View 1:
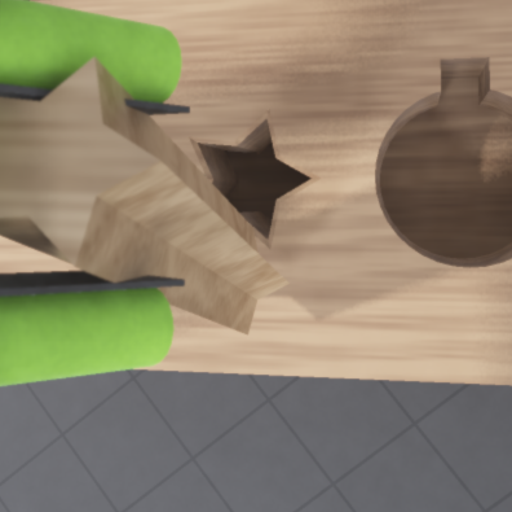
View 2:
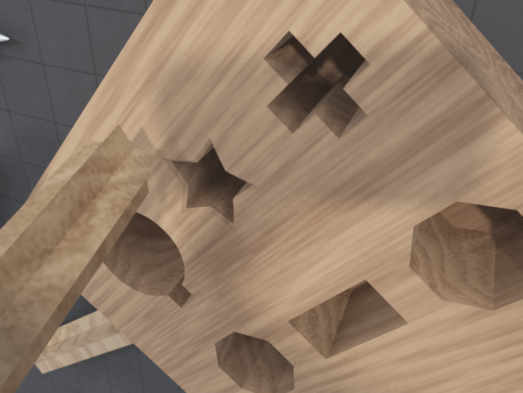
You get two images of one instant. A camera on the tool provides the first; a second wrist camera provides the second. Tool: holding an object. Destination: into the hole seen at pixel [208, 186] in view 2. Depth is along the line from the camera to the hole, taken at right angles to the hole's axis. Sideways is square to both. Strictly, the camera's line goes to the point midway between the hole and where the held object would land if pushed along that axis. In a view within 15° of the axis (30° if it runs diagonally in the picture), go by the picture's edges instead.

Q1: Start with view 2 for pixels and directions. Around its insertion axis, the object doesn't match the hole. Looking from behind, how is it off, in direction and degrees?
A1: Clockwise by 2.1°
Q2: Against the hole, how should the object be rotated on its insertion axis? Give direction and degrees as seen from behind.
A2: Anticlockwise 2.1°
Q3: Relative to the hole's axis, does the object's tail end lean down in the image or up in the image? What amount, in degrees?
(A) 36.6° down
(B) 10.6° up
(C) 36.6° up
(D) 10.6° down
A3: D
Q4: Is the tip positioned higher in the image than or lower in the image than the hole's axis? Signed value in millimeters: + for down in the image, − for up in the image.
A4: -17.0
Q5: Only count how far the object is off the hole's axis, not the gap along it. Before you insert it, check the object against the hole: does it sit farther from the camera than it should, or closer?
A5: Farther
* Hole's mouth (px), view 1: [247, 178]
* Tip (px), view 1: [234, 280]
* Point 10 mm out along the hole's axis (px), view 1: [237, 177]
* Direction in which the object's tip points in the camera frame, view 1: [0.26, 0.24, 0.94]
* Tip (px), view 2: [123, 160]
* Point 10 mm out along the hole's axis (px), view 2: [188, 208]
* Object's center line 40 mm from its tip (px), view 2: [5, 309]
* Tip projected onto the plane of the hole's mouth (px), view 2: [157, 134]
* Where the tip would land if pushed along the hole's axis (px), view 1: [246, 274]
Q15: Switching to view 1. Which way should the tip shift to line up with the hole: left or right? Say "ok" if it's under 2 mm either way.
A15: ok
